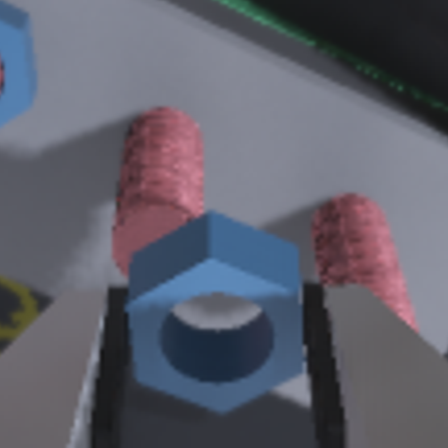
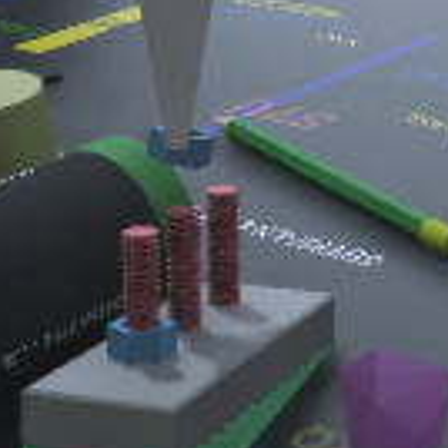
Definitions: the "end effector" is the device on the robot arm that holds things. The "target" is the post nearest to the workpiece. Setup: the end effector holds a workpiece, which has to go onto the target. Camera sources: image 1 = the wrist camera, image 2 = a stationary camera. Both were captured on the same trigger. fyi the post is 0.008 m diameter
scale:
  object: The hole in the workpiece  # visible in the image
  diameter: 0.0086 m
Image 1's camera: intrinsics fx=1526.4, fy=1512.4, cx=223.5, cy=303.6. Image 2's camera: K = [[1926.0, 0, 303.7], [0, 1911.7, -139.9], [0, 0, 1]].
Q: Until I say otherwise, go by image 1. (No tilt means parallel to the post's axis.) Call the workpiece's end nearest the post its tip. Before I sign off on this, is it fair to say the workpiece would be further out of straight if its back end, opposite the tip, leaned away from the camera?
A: Yes
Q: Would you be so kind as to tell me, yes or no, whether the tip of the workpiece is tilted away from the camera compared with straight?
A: No
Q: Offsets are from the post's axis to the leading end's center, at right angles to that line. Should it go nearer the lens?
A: No
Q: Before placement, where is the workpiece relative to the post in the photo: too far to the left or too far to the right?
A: It's too far to the right.
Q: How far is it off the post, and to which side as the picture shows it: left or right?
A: 5 mm to the right
